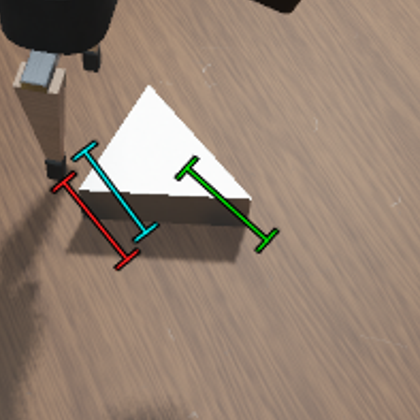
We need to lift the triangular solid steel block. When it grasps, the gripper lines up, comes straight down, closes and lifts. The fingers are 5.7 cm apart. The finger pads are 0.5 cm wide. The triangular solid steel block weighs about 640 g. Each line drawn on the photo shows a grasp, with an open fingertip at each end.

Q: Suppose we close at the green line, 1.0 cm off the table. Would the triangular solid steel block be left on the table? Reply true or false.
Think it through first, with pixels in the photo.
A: Open fingertips: [186, 168] and [267, 240]
Way in: a finger hits the triangular solid steel block at [191, 143].
Answer: true
